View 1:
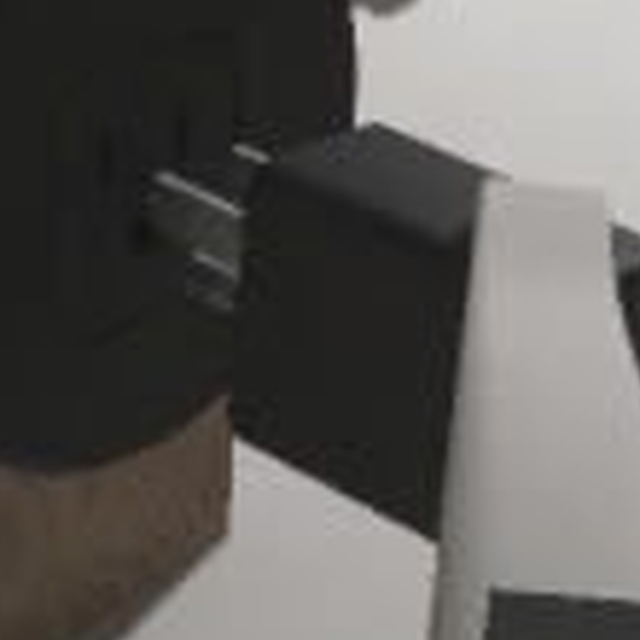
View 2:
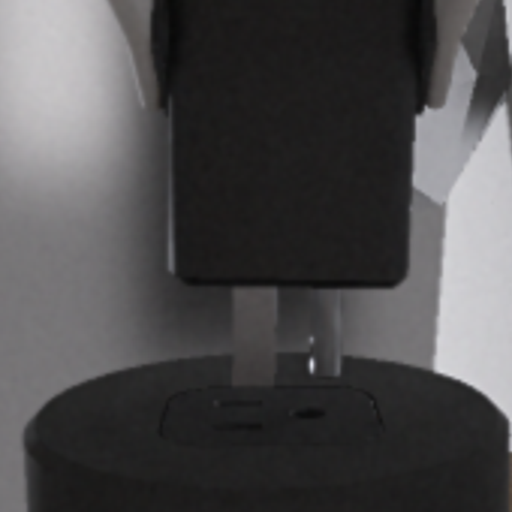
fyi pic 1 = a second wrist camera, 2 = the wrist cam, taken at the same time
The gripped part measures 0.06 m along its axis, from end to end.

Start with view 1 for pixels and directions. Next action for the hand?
Tilt the gripped part's back end 3° toward the top of the picture and 2° away from the viewer, pivoting on its leading end. Move the gripped part 2 mm toward the top of the picture and 2 mm toward the viewer. Then slide it straight in.
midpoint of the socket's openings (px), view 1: (147, 187)
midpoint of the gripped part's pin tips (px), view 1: (190, 224)
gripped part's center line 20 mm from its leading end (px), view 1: (322, 287)
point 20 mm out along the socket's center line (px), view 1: (285, 240)
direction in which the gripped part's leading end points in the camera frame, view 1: [-0.84, -0.38, 0.40]
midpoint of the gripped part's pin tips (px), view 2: (287, 374)
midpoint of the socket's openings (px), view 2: (271, 413)
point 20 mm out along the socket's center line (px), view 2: (269, 288)
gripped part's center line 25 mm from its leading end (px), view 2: (290, 217)
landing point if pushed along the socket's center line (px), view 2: (288, 412)
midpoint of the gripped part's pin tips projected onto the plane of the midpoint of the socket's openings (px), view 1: (149, 207)
